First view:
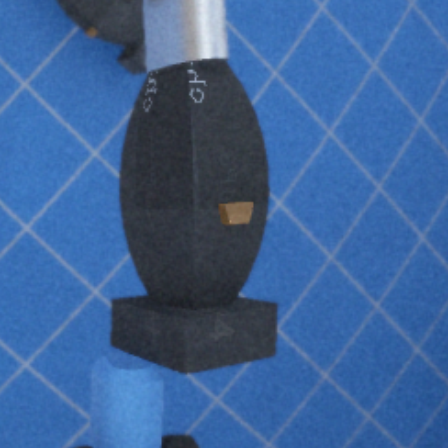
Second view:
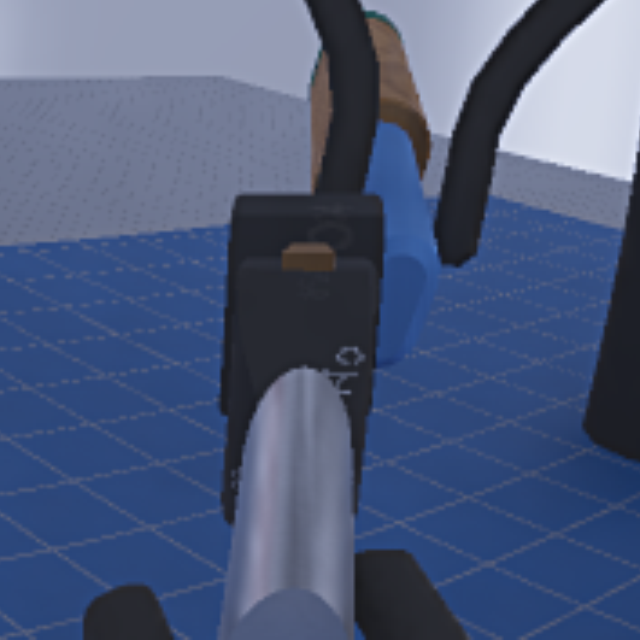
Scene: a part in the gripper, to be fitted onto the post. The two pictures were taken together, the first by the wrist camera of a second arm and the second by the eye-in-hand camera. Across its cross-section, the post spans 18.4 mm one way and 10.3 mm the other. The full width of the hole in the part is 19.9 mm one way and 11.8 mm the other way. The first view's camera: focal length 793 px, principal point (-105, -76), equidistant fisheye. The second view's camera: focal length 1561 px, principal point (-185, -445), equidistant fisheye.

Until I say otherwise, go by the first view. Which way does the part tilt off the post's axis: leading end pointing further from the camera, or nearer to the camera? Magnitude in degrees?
0°

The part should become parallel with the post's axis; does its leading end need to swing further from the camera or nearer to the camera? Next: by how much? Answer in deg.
0°

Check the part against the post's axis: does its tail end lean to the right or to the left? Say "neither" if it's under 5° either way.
neither

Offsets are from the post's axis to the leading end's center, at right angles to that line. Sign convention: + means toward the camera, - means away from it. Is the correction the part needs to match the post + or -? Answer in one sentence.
The correction is +.

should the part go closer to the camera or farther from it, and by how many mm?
closer to the camera, 3.8 mm

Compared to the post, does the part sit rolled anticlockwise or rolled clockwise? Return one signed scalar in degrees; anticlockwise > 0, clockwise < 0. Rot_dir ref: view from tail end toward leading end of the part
15

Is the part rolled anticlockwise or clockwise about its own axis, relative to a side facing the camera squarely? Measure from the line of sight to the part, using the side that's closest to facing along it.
anticlockwise
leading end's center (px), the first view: (189, 352)
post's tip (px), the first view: (127, 359)
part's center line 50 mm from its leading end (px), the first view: (186, 62)
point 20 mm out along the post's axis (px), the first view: (129, 243)
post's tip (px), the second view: (390, 308)
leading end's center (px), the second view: (302, 293)
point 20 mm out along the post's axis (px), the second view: (397, 370)
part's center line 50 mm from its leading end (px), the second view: (295, 474)
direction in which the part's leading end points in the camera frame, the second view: [0.30, 0.11, 0.95]
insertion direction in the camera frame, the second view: [0.30, 0.11, 0.95]
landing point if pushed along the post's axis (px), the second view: (302, 293)
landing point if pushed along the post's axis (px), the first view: (189, 353)

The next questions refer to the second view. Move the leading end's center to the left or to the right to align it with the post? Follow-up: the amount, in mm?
right, 10.6 mm

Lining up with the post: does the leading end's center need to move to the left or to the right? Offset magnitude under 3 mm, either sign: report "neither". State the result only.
right
